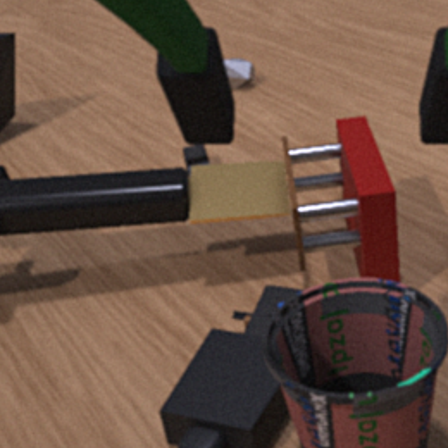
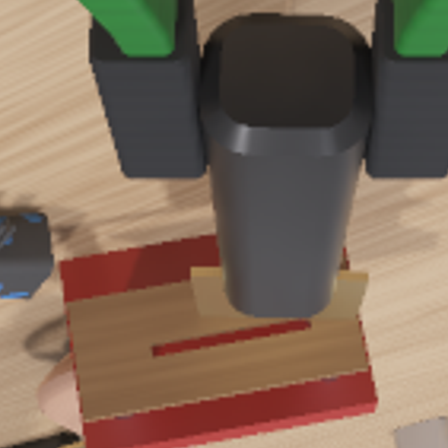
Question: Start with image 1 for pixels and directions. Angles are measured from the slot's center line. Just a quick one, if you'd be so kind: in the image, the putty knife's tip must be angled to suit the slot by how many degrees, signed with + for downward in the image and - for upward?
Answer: -3°

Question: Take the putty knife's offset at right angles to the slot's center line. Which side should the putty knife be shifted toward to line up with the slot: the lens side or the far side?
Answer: the lens side

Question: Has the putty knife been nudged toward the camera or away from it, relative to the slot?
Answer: Away from it

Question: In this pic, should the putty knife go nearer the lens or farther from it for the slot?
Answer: Nearer

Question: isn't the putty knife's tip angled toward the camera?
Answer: no

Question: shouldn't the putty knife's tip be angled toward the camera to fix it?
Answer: yes

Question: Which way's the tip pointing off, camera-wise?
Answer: Away from the camera.

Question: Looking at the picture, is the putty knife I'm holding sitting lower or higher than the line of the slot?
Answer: higher
